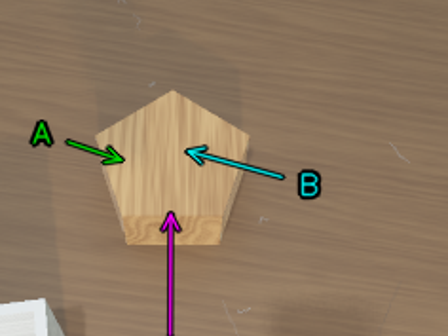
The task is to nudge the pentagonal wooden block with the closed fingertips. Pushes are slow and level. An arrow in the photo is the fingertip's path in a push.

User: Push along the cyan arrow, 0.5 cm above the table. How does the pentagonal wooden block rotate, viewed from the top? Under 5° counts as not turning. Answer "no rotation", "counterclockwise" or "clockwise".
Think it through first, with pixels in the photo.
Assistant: The push goes from (282, 177) to (188, 151).
In the photo, it goes mostly left.
The center of mass is at (173, 174). Projected to the push's height, it's at (173, 183).
The push's line passes above the center of mass.
Pushing left, above the center of mass, turns it counterclockwise.
Answer: counterclockwise
